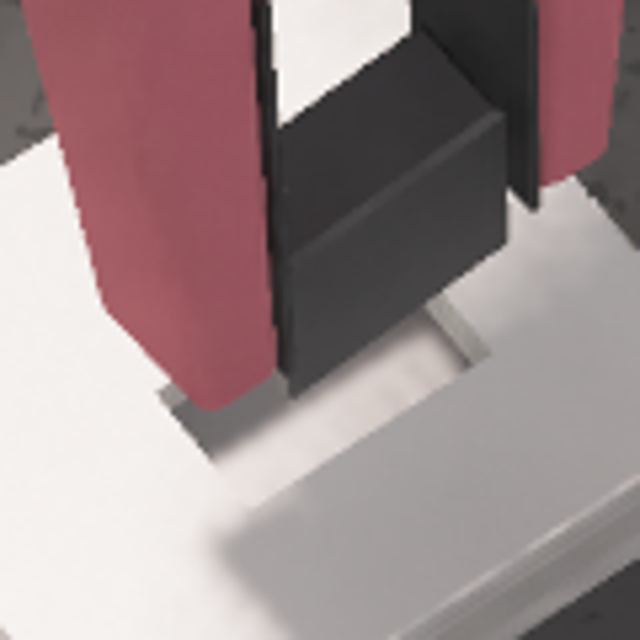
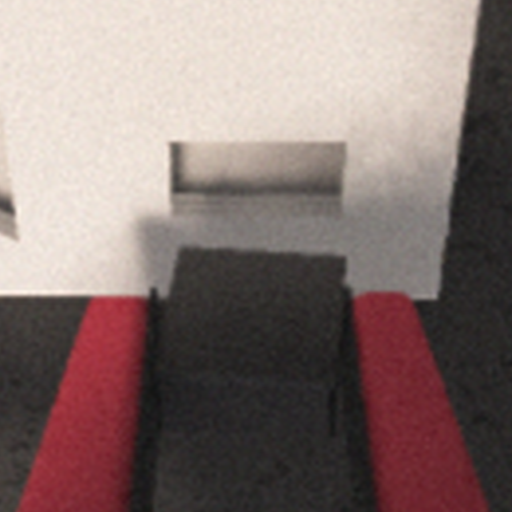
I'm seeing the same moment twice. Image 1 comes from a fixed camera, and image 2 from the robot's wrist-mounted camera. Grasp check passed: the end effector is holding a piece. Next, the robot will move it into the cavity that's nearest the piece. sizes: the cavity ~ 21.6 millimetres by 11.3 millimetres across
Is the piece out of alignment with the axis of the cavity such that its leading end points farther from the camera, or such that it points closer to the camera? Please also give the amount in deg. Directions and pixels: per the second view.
0 degrees
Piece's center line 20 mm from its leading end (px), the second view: (245, 398)
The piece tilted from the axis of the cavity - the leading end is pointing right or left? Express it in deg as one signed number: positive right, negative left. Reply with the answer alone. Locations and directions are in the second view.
6
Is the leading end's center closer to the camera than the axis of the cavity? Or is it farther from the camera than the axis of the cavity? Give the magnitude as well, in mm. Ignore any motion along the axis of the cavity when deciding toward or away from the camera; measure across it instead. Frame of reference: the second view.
Farther, 2 mm
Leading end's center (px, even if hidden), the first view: (359, 280)
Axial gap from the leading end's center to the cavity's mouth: 16 mm
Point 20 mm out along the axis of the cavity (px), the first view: (341, 240)
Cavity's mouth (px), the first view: (323, 372)
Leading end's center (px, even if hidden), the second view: (263, 277)
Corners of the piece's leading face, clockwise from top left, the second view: (185, 247), (341, 256), (338, 306), (188, 297)
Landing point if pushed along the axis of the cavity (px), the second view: (261, 191)
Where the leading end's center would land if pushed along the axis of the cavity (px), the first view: (345, 387)
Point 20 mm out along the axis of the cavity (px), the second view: (259, 286)
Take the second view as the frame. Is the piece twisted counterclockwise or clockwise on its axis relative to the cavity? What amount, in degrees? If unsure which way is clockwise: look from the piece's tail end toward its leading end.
Counterclockwise, 1 degree
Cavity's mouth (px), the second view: (257, 180)
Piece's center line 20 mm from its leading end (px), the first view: (352, 157)
